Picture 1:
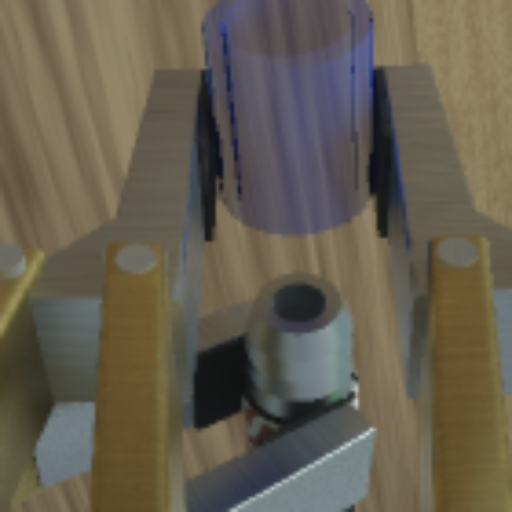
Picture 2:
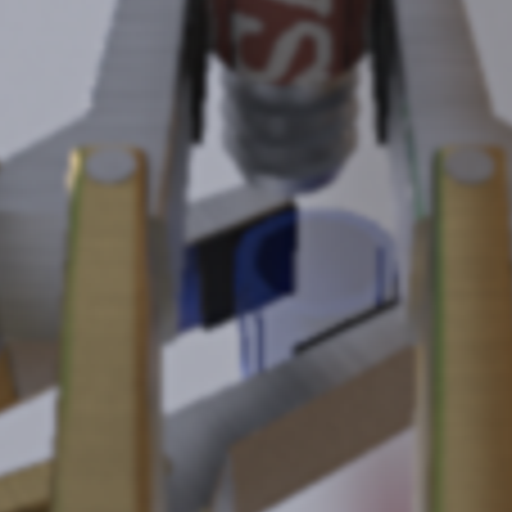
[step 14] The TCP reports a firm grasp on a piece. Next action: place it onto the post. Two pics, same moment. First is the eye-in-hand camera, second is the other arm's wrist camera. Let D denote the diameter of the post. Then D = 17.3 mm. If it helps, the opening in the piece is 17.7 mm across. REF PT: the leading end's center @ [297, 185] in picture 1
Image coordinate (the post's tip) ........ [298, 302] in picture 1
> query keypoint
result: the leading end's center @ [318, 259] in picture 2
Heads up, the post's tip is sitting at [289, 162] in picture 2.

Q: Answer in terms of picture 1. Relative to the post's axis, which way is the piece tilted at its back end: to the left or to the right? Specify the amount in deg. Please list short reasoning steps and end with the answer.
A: Leading end at [297, 185]
20 mm back along its center line: [290, 74]
If it were straight, that would be at [295, 74]
The difference has a component of 5.1 px to the left
At about 7.22 px/mm, that's 5.1 / 7.22 = 0.7 mm
Its back end leans asin(0.7 / 20) = 2° that way, so its leading end points to the right
Answer: 2 deg left
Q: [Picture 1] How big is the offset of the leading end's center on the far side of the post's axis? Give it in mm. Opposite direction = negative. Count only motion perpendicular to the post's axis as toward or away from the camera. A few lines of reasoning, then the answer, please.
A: Picture 1: leading end at [297, 185], post at [298, 302]
Picture 2: leading end at [318, 259], post at [289, 162]
Let g be the gap along the axis, d the offset away from picture 1's camera, and s the offset to the right in picture 1
s ≈ 0.1 mm
In picture 1 it looks 17.4 mm out along the axis: 0.7 g + 0.71 d = 17.4
In picture 2 it looks 13.6 mm out along the axis: 0.77 g - 0.35 d - 0.53 s = 13.6
Solving: g = 19.9 mm, d = 4.9 mm
Answer: 4.9
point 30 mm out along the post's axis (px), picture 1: [295, 152]
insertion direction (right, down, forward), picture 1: [0.02, 0.86, 0.50]
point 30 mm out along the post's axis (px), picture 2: [289, 323]
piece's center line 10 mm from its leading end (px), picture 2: [319, 310]
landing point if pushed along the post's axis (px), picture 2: [320, 148]
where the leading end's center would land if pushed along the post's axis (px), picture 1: [299, 281]
